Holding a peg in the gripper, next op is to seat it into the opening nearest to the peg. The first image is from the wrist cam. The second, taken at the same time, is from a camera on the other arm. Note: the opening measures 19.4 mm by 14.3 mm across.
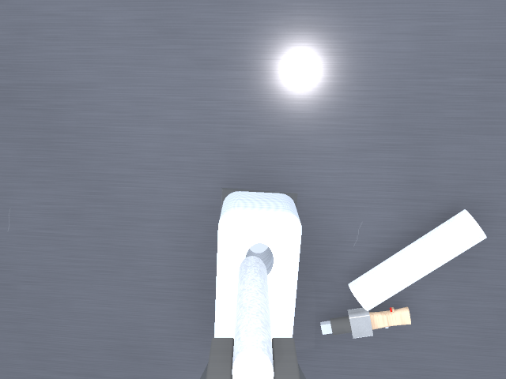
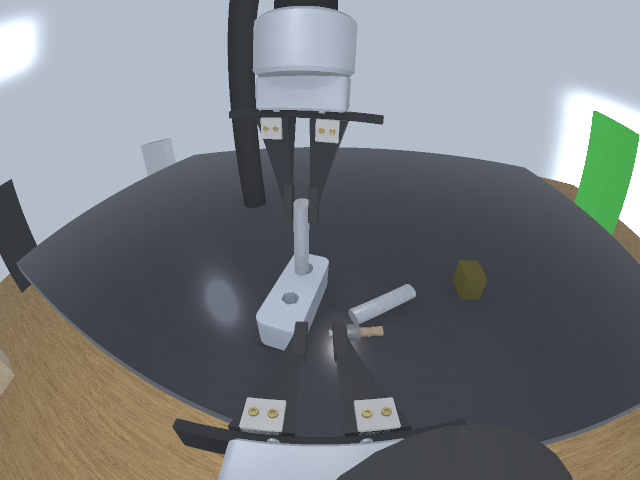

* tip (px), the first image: [252, 273]
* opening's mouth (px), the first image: [259, 261]
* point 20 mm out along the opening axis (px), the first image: [259, 279]
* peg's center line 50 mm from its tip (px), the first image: [252, 330]
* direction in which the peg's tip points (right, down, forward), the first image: [0.00, -0.27, 0.96]
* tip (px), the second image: [301, 269]
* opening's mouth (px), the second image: [306, 268]
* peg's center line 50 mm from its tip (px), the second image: [301, 227]
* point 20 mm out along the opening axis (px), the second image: [306, 253]
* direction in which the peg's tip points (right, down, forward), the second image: [-0.04, 0.84, 0.54]
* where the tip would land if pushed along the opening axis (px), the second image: [301, 271]
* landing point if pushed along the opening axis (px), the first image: [252, 271]
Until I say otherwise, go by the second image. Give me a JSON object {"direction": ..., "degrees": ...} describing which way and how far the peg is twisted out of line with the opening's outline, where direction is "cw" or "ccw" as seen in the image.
{"direction": "ccw", "degrees": 7}
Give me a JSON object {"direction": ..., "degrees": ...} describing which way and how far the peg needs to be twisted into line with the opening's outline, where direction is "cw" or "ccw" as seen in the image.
{"direction": "cw", "degrees": 7}
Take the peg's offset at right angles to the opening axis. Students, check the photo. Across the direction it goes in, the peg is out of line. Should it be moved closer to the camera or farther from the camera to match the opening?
Farther
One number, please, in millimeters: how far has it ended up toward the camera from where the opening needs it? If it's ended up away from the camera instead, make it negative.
+4.6 mm
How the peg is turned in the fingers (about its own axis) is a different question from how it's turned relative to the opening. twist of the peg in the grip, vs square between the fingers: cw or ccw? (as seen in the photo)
ccw
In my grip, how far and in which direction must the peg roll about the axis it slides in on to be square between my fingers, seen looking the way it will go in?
4° clockwise
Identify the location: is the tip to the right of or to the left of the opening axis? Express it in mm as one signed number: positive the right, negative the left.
-4.6
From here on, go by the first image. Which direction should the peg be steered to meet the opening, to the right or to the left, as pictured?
It should be steered to the right.
